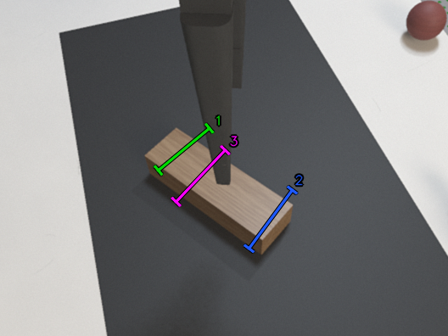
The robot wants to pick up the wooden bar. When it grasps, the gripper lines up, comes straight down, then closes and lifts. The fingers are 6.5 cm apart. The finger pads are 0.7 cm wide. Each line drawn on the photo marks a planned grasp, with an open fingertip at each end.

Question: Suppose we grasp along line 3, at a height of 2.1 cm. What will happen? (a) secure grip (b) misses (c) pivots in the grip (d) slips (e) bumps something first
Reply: a
